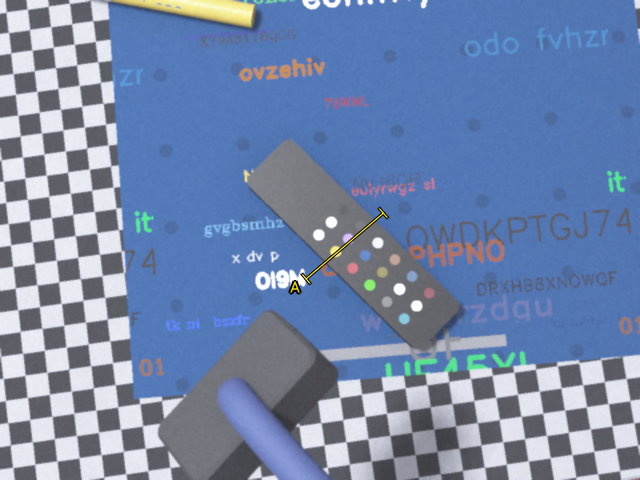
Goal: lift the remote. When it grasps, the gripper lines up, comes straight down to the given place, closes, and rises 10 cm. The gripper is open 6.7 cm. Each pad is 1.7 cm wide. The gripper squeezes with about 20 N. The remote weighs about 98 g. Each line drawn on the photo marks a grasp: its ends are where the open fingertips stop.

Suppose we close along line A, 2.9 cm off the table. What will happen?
The fingers miss it, and close on air.
